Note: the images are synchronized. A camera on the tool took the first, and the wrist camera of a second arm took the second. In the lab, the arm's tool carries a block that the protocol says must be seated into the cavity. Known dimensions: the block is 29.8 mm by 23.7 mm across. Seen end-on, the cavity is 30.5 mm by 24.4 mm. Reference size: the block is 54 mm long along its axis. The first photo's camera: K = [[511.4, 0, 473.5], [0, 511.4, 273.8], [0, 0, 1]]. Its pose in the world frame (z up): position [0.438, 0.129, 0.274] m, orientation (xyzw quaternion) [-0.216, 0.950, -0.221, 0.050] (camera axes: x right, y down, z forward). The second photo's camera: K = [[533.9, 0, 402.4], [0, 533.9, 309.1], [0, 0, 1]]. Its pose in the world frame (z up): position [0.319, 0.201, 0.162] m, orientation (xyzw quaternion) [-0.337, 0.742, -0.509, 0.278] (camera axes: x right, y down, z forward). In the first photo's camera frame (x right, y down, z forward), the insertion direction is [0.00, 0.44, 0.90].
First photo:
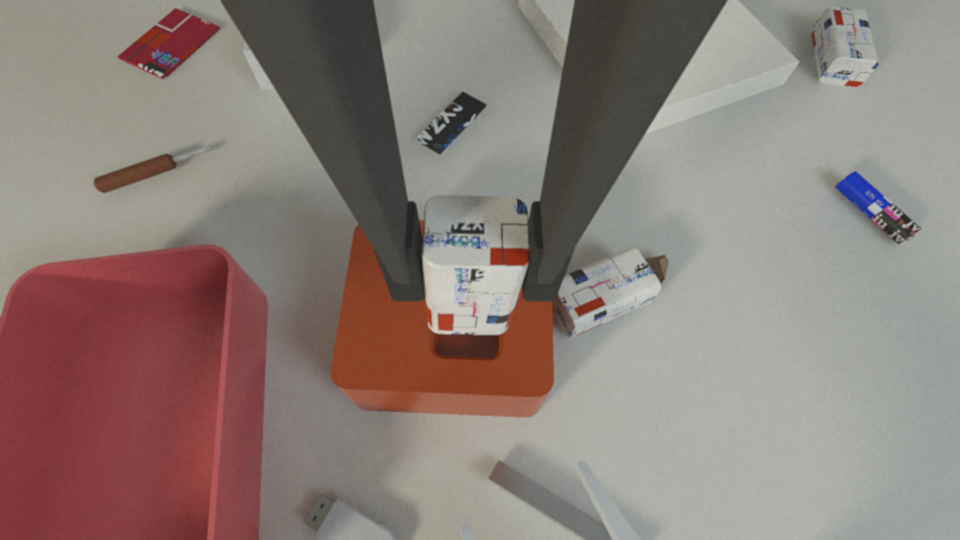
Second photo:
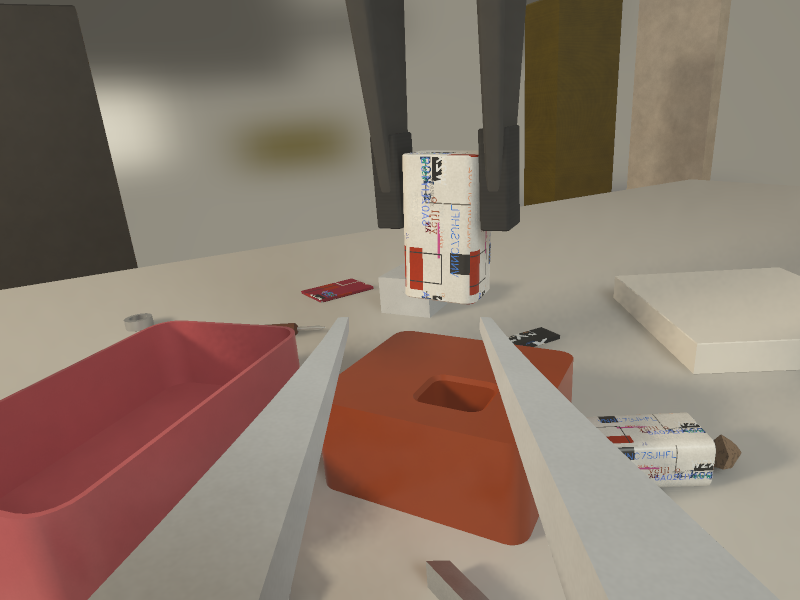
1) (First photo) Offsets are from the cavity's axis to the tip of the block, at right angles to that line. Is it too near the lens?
Yes
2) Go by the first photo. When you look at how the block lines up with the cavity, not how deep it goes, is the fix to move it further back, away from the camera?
Yes
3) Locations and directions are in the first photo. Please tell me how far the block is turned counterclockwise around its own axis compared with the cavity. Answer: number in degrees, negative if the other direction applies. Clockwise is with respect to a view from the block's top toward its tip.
2.5
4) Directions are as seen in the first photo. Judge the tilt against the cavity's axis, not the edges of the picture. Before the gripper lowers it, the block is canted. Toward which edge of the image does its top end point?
Right
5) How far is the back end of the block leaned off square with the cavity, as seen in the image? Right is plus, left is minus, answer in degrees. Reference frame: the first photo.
2.9°
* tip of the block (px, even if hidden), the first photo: [468, 304]
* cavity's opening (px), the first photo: [466, 330]
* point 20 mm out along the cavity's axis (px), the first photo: [466, 314]
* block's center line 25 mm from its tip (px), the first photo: [471, 275]
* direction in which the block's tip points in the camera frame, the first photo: [-0.05, 0.44, 0.90]
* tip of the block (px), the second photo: [447, 292]
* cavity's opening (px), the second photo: [456, 391]
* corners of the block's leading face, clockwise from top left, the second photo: [403, 296], [426, 280], [490, 287], [472, 305]
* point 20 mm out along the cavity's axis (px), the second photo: [454, 350]
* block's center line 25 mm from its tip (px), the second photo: [448, 230]
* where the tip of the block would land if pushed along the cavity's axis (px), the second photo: [452, 400]
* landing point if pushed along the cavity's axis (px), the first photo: [469, 346]
